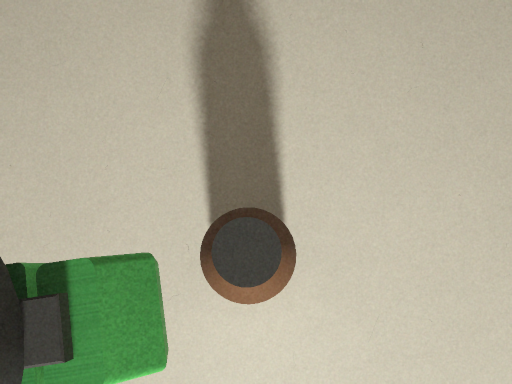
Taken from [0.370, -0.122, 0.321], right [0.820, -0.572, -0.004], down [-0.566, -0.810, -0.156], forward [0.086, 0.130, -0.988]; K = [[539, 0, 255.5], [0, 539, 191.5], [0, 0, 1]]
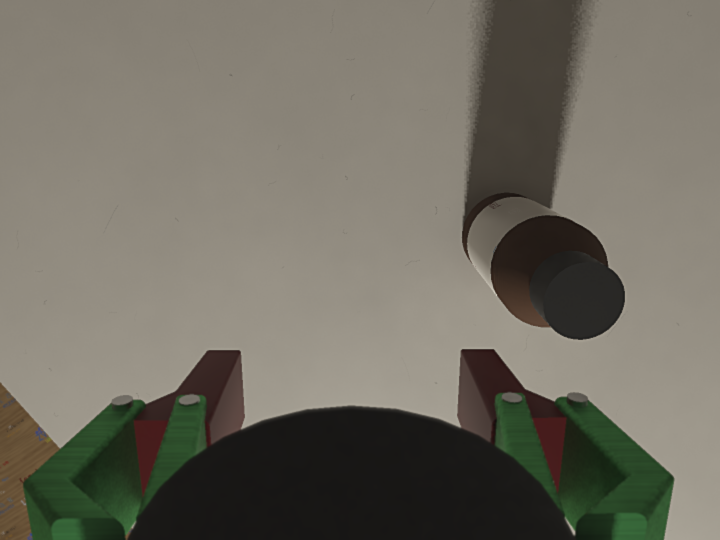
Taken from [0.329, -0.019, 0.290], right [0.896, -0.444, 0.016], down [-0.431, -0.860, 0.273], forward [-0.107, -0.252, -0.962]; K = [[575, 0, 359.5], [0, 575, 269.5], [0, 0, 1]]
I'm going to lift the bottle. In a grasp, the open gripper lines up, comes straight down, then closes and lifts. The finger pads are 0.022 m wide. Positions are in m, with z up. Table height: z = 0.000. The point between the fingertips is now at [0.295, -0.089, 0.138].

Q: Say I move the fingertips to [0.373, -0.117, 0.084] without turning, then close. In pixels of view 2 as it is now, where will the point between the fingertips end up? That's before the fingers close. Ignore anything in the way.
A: [567, 293]

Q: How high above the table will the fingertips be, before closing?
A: 0.084 m

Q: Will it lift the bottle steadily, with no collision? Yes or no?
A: Yes
